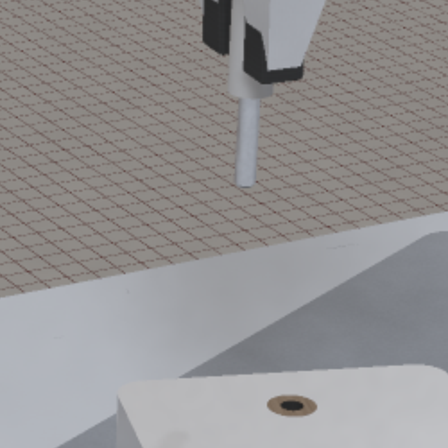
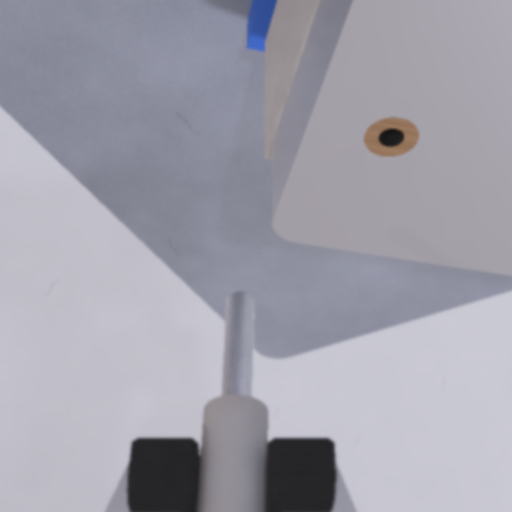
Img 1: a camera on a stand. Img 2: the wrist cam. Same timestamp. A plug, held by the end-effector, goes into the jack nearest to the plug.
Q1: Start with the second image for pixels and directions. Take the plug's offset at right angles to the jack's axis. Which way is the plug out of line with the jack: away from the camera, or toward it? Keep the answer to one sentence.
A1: It is out of line toward the camera.

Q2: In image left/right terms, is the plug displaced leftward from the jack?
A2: Yes

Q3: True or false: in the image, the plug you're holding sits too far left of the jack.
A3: True

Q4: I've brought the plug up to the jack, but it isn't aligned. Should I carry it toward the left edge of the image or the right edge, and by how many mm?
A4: The right edge, 24.2 mm
